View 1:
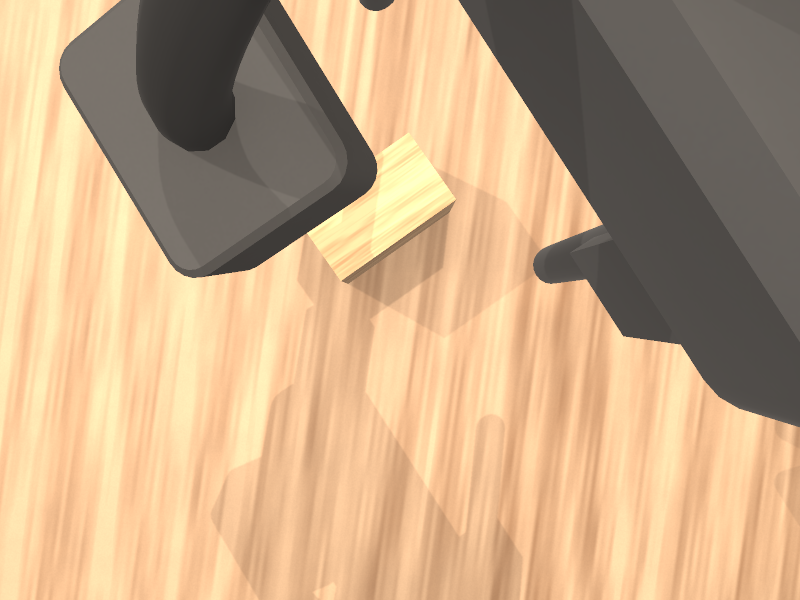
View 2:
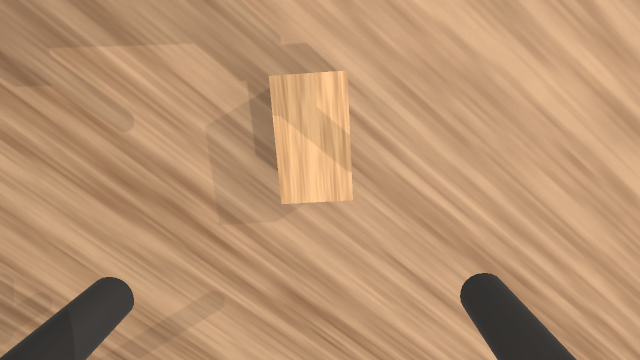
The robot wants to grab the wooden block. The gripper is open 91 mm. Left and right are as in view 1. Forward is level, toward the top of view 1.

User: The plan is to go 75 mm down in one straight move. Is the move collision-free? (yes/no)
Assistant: yes
